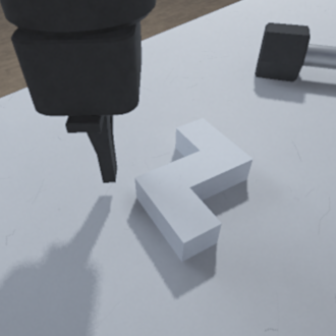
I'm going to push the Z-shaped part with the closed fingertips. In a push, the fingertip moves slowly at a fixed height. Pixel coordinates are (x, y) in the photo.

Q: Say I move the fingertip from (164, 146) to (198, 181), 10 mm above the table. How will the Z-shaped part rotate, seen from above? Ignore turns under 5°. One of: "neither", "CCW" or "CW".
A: neither
